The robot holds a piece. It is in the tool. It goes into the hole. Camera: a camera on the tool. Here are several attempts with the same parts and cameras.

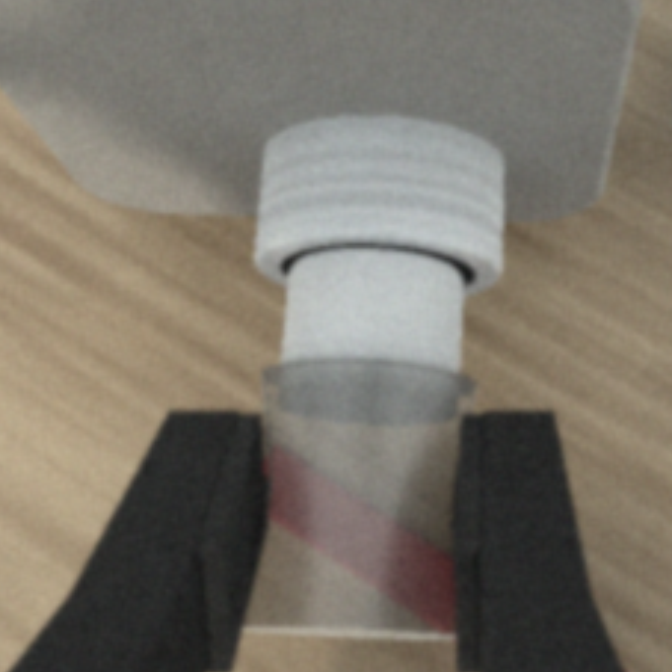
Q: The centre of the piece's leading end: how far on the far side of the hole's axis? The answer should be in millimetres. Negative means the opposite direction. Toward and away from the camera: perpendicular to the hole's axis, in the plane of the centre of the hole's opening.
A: -1.3
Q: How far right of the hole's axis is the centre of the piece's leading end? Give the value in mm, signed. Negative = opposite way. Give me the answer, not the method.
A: -0.1

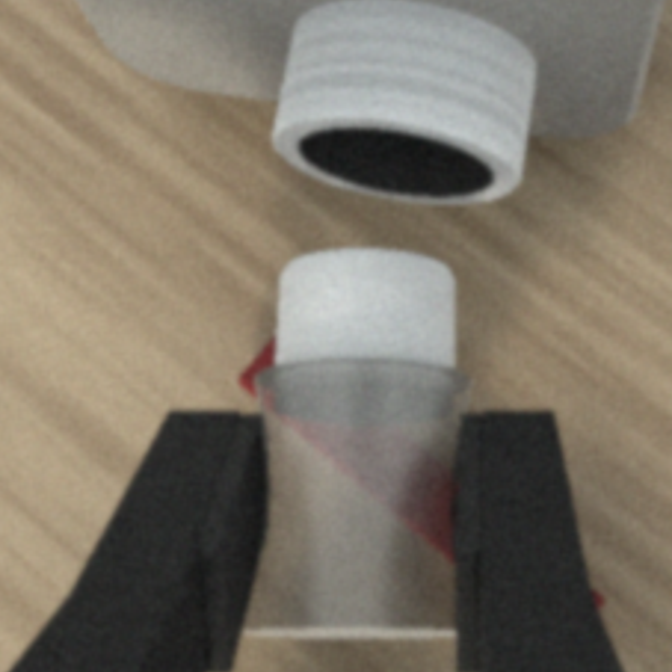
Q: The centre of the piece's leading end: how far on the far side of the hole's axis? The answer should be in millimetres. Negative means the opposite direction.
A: 6.2
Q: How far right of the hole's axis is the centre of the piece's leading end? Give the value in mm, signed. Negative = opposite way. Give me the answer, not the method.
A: -0.9

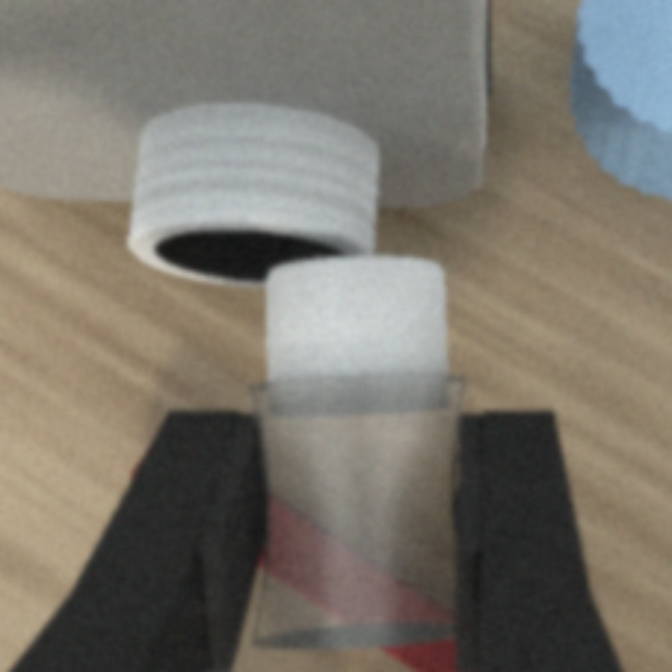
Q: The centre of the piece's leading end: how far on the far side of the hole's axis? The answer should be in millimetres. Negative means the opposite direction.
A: -7.8
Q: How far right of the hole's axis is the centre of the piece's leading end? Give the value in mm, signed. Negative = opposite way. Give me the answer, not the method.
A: 11.5

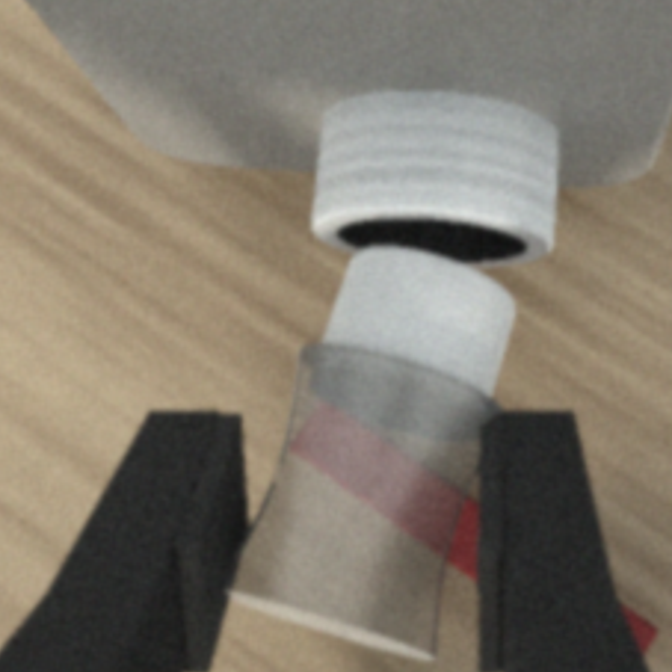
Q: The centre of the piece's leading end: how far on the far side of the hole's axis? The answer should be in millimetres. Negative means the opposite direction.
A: -2.0
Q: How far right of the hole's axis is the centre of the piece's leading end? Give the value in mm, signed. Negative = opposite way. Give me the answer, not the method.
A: 0.6

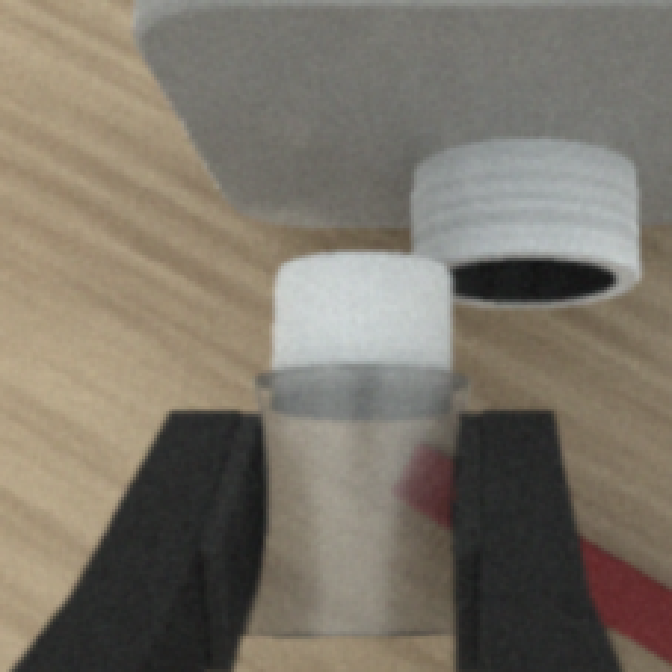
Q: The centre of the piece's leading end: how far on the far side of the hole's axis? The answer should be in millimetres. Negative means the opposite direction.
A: -13.8
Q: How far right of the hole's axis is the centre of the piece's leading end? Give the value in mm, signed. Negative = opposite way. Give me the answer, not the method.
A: -18.5

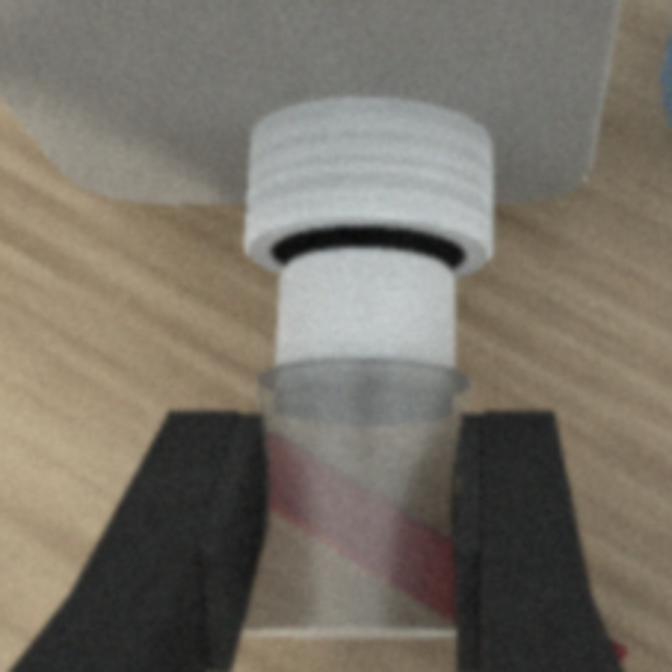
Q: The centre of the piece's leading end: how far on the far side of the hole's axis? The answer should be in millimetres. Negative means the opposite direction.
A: 0.0
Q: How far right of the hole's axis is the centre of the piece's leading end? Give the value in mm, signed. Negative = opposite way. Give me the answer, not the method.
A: 0.0

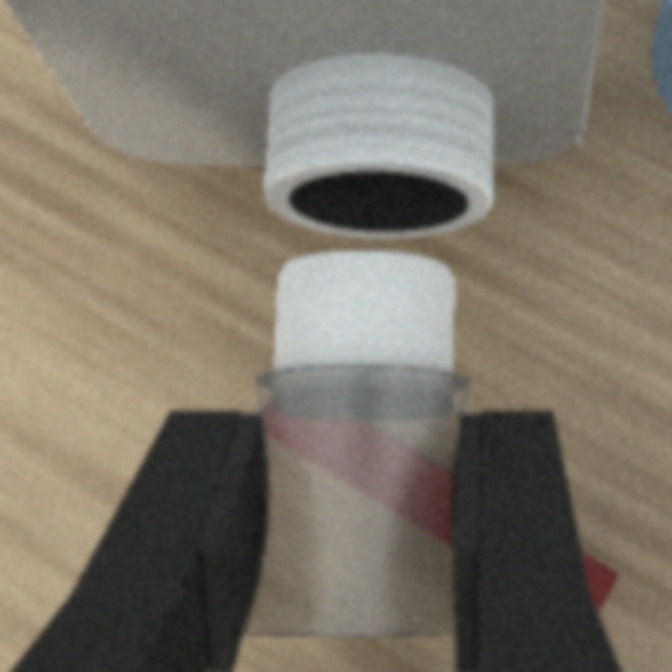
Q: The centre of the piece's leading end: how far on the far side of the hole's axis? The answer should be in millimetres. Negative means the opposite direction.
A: -11.2
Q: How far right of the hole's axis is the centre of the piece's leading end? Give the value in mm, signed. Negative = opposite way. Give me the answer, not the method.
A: -1.2
